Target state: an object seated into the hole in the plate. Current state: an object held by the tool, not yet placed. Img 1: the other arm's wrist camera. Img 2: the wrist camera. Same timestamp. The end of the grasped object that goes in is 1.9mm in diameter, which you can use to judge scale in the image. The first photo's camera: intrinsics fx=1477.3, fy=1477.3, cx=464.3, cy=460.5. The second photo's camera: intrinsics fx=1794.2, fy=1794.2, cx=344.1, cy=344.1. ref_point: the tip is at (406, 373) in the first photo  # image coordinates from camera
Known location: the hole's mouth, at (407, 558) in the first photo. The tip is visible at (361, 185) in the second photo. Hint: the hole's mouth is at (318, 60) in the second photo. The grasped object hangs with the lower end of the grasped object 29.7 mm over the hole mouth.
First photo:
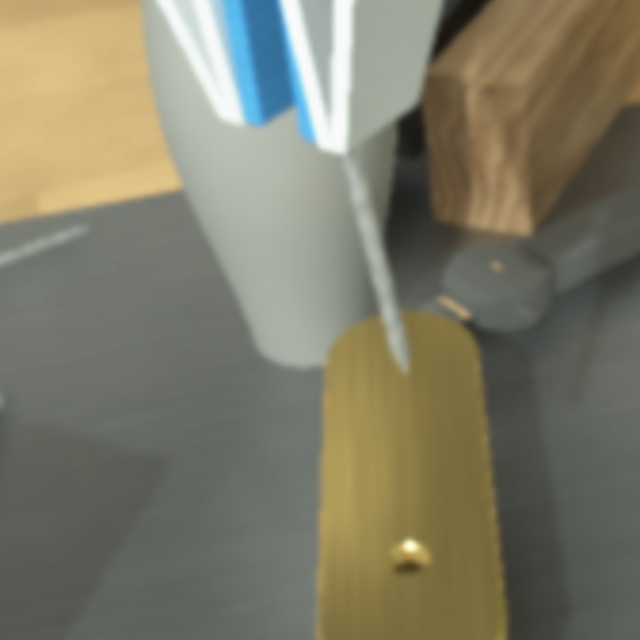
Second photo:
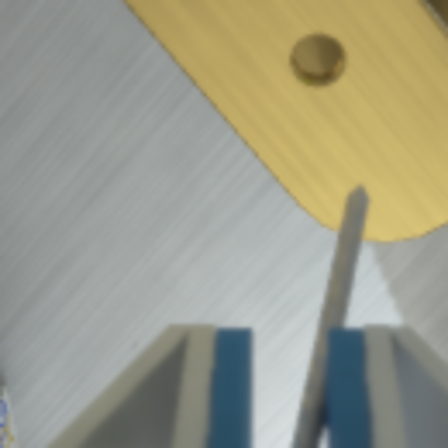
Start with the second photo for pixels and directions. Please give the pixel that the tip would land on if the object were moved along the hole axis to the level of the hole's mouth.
(351, 60)

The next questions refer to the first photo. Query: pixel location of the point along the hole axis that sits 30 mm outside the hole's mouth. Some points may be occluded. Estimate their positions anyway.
(382, 362)

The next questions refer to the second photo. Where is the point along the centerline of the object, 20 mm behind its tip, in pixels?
(336, 304)

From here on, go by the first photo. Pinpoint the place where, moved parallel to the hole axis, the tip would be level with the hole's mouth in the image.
(428, 567)

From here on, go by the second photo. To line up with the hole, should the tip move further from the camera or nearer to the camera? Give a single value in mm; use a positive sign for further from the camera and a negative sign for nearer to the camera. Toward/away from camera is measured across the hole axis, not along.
-0.2

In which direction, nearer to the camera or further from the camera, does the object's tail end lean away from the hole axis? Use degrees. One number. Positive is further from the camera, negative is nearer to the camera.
1

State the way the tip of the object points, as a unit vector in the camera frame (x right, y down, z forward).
[0.10, -0.51, 0.86]

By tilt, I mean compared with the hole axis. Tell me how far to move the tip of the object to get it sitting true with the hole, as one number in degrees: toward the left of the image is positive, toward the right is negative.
7°

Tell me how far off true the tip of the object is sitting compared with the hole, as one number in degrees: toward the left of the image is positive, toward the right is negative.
-7°

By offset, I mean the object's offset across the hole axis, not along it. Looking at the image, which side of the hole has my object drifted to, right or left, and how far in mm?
Right, 3.2 mm

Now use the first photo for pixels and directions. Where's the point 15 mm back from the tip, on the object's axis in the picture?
(376, 255)

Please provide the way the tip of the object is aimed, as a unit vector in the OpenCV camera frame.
[0.19, 0.78, 0.59]

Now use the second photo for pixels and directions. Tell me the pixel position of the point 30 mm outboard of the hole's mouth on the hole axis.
(322, 186)

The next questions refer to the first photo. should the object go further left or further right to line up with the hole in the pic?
further left

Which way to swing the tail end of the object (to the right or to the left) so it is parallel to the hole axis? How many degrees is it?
7° right
